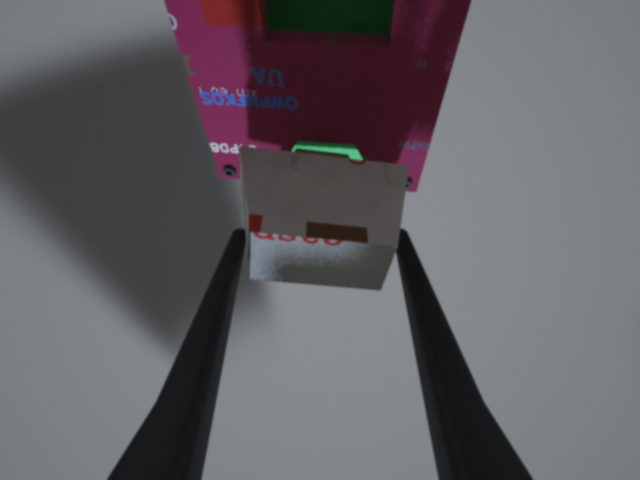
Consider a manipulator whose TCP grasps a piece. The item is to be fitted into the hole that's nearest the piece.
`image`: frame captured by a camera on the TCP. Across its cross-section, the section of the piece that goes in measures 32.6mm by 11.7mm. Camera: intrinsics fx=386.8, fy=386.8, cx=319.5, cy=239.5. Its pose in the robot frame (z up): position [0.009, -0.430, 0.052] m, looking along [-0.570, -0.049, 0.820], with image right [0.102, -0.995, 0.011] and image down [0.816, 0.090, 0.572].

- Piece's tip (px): (320, 163)
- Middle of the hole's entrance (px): (325, 157)
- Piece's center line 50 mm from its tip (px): (320, 253)
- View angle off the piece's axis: 32.3 degrees
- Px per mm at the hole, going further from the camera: 1.9
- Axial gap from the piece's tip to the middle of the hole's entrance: 2.1 mm
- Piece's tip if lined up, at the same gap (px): (325, 161)
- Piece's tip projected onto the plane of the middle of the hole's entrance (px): (321, 159)
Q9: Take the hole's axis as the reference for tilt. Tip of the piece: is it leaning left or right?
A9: Left.
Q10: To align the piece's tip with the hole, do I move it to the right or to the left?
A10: Right
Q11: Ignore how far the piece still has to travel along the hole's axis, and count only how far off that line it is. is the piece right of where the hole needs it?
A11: no
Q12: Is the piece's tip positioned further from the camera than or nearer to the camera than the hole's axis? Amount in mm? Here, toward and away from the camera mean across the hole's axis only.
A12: Further, 1.4 mm
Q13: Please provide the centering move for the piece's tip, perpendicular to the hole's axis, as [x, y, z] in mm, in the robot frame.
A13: [0.4, -1.8, -1.2]
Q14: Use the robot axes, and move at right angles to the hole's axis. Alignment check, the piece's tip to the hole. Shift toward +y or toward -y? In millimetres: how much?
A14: -y, 1.8 mm
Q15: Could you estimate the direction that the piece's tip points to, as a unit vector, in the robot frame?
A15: [-0.97, -0.10, 0.20]
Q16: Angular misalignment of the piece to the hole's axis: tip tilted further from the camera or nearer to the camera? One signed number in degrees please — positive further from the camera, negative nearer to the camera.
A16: 12.2
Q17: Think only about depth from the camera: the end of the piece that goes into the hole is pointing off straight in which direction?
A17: Away from the camera
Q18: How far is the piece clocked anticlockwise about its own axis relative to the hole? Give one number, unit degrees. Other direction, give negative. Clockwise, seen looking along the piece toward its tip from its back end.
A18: -7.6
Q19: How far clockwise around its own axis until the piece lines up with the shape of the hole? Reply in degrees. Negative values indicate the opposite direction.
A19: -7.6
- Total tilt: 13.1 degrees
